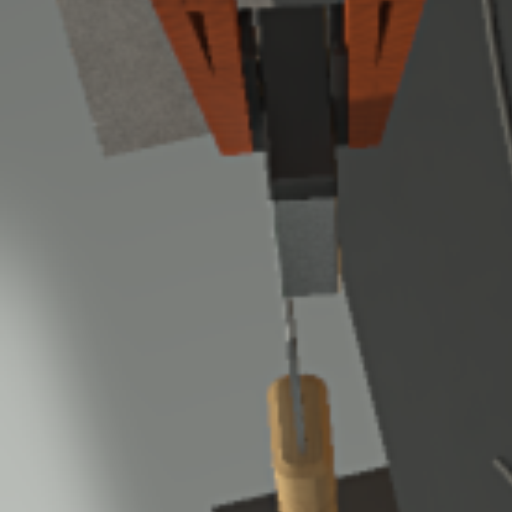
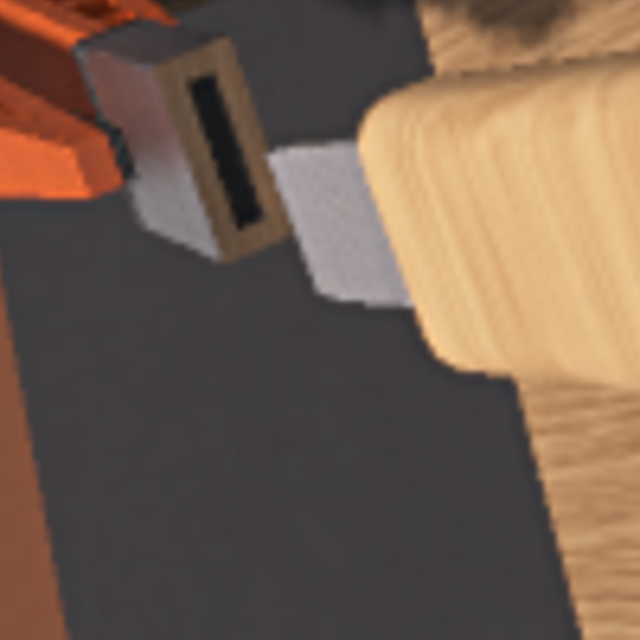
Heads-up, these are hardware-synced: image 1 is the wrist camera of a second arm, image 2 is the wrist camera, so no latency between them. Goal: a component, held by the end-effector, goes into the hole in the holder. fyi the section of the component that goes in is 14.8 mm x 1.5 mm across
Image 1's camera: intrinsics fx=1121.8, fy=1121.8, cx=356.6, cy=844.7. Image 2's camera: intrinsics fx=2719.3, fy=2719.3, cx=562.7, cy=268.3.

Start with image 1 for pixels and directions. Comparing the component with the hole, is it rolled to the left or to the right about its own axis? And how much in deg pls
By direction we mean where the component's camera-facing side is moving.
1 degree right

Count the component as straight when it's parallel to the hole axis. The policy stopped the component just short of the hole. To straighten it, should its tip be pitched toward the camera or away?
Its tip should be pitched toward the camera.

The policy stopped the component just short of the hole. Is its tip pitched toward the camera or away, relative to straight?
Its tip is pitched away from the camera.

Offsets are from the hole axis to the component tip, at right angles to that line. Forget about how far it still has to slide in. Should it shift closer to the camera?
Yes

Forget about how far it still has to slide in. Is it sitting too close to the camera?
No

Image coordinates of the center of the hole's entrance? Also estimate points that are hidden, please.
[305, 221]

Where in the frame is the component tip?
[286, 300]

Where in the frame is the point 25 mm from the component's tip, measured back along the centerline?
[295, 383]

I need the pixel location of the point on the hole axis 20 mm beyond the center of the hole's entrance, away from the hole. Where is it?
[309, 290]

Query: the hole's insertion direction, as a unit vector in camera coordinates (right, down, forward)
[0.01, -0.01, -1.00]

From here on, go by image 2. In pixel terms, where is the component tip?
[296, 221]

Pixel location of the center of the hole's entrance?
[226, 151]

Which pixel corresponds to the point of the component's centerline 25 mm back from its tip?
[393, 222]

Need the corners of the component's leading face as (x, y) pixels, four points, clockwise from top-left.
[266, 154], [273, 151], [325, 288], [318, 291]

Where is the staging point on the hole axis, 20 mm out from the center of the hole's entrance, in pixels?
[299, 177]

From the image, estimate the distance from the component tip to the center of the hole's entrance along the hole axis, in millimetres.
27

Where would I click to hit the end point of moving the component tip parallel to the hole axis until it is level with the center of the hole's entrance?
[197, 183]

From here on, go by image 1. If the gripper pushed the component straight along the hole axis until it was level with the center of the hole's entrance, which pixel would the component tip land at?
[277, 209]
